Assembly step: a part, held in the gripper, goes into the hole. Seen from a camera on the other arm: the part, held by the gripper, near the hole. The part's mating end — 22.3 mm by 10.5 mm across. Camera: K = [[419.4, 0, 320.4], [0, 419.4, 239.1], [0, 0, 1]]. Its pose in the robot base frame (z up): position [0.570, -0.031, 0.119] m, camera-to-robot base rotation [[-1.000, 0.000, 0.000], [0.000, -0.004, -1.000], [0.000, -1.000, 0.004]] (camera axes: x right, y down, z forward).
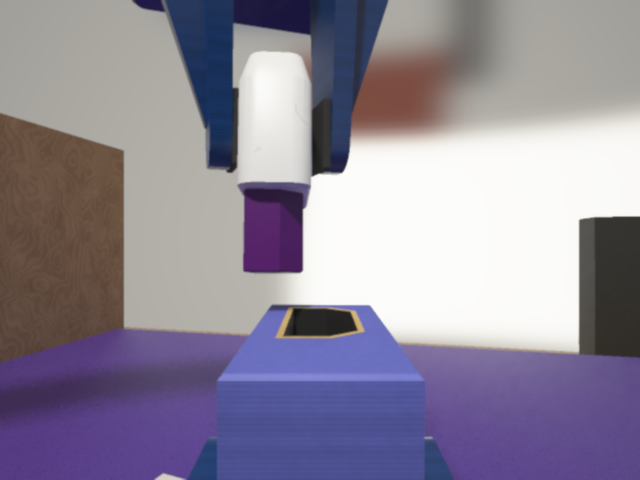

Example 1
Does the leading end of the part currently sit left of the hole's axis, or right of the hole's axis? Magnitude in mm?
Left, 8 mm
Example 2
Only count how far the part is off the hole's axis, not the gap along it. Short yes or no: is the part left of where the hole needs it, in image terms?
Yes
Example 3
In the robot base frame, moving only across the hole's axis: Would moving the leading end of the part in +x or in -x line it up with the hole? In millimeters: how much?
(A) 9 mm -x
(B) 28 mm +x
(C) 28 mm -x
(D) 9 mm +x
A
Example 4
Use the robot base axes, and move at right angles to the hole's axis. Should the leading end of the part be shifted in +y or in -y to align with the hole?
+y
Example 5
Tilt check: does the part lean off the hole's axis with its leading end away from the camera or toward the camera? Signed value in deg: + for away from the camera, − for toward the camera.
-6
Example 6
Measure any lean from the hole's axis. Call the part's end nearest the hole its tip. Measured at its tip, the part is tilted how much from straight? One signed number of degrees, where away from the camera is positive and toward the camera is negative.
-6°
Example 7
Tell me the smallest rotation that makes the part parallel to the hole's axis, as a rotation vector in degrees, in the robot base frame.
[-6, 0, 0]
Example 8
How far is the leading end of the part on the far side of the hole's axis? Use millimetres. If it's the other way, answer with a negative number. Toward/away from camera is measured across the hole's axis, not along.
15
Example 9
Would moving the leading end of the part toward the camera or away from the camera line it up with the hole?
Toward
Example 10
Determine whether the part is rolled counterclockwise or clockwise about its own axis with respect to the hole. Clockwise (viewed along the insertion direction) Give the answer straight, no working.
Counterclockwise
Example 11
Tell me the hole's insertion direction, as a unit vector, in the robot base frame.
[0.00, -0.01, -1.00]
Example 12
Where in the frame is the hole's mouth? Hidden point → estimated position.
(321, 320)
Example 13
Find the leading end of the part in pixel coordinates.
(276, 272)
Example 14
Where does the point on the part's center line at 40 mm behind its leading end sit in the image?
(277, 80)
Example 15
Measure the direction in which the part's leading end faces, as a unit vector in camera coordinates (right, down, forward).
[0.00, 1.00, -0.09]
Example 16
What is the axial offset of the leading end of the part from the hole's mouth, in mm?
7 mm
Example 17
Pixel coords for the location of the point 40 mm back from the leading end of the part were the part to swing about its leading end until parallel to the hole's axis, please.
(275, 71)
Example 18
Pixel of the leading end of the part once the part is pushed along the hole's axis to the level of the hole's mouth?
(276, 305)
